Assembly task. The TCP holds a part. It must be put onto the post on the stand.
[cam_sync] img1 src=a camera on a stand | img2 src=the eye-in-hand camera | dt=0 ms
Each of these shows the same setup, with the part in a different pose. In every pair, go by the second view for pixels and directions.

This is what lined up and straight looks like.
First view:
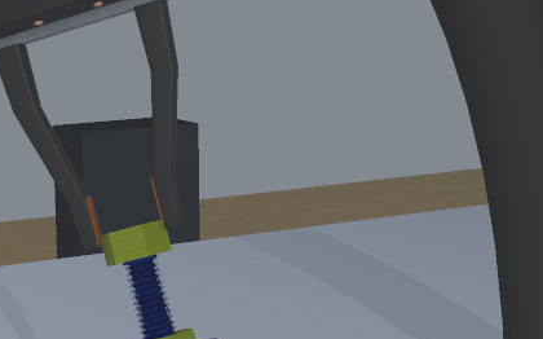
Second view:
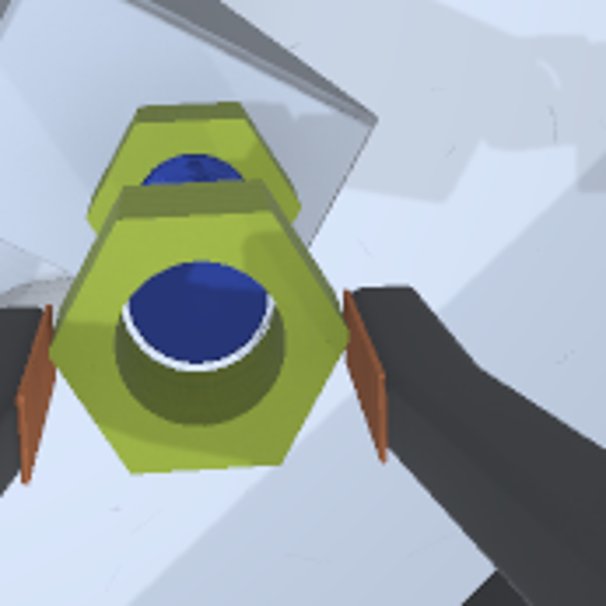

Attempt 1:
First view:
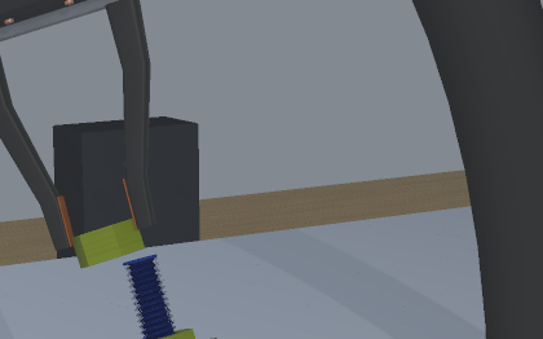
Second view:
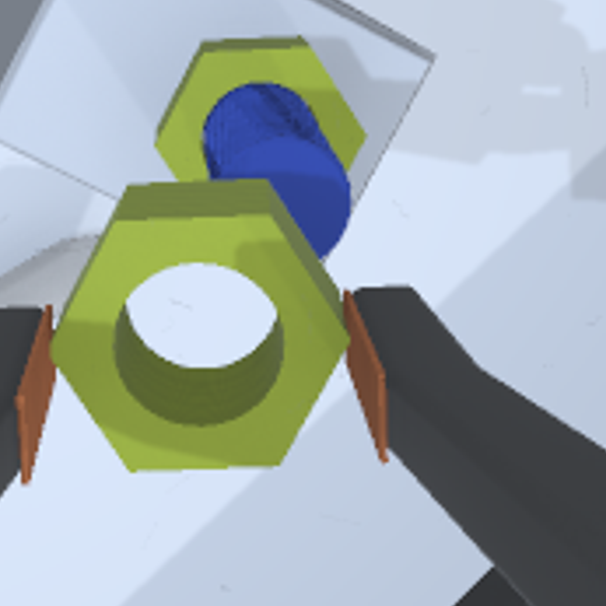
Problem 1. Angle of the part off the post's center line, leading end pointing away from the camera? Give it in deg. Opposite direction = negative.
-1
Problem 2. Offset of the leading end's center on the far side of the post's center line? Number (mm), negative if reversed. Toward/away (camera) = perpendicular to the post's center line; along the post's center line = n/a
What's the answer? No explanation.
+9.3
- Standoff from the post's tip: 3.7 mm

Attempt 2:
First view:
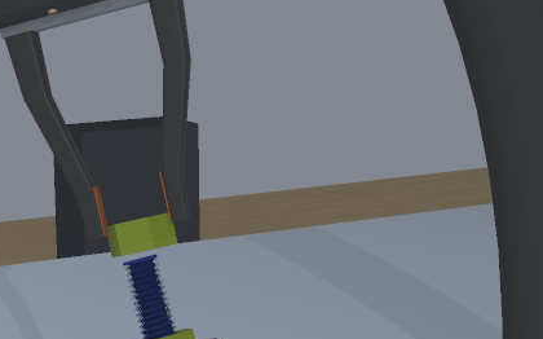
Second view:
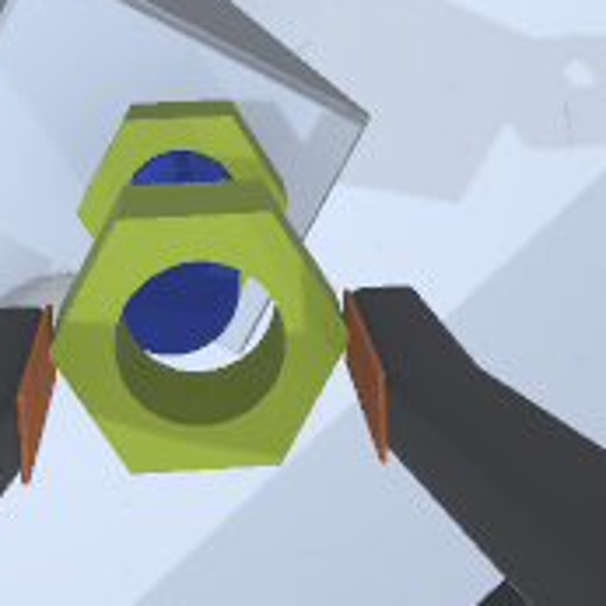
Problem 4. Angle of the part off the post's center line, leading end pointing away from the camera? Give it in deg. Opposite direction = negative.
0
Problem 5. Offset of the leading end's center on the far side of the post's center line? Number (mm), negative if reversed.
-0.6
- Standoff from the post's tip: 3.4 mm

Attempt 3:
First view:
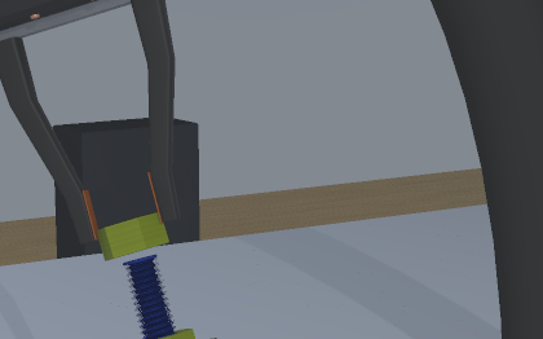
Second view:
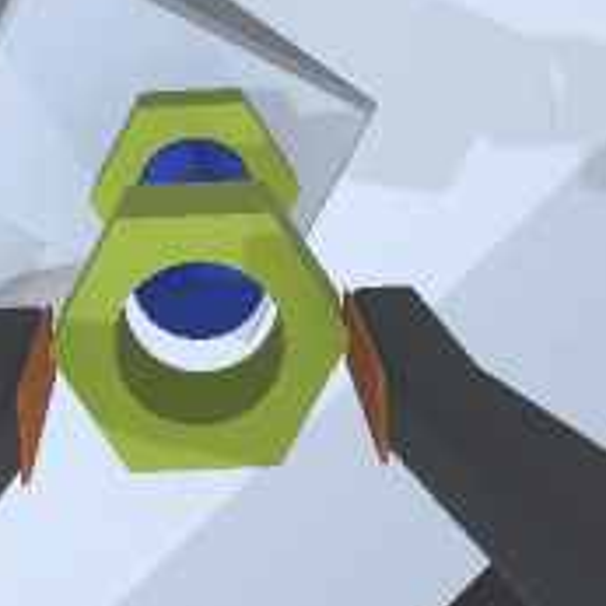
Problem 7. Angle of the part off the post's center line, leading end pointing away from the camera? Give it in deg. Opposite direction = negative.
0
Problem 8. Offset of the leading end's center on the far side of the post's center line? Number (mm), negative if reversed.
+2.0
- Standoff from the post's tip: 3.8 mm

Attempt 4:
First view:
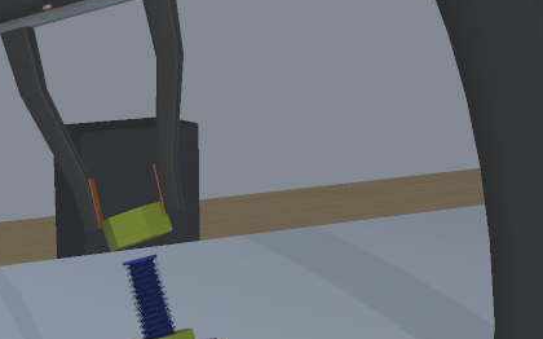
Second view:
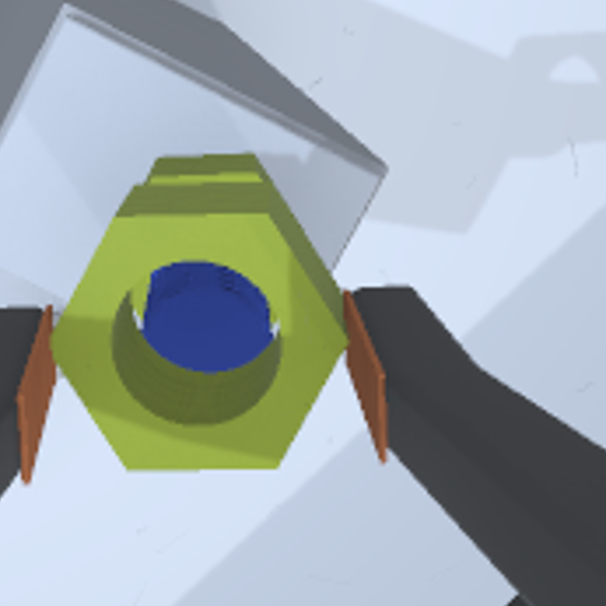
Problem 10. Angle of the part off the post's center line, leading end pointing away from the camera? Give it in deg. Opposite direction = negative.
0
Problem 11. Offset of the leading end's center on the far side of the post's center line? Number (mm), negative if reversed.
-11.1
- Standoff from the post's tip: 8.8 mm

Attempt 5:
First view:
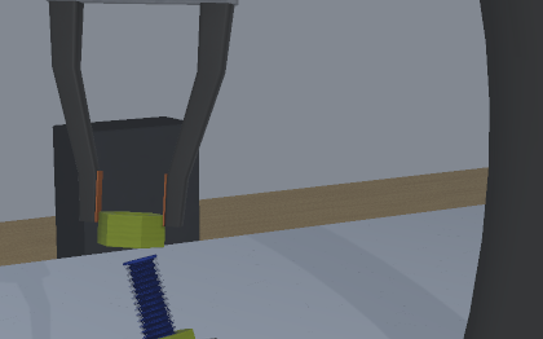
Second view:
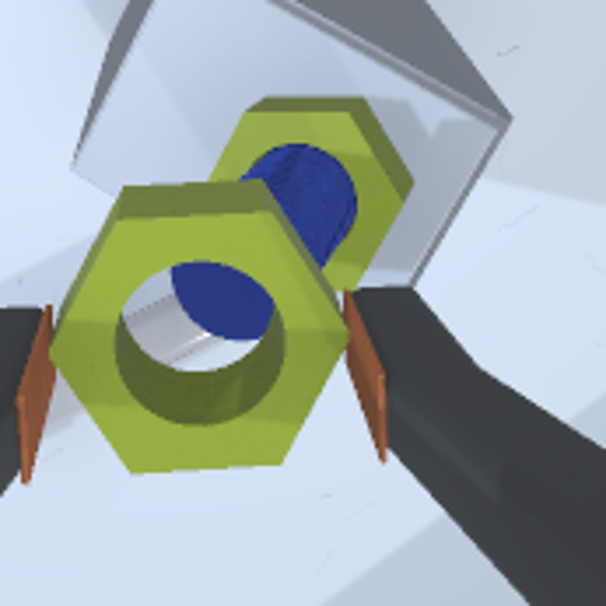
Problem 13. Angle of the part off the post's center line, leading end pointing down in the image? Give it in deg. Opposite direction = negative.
0
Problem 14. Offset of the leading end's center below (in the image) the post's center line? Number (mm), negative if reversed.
+0.6
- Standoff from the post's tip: 8.1 mm
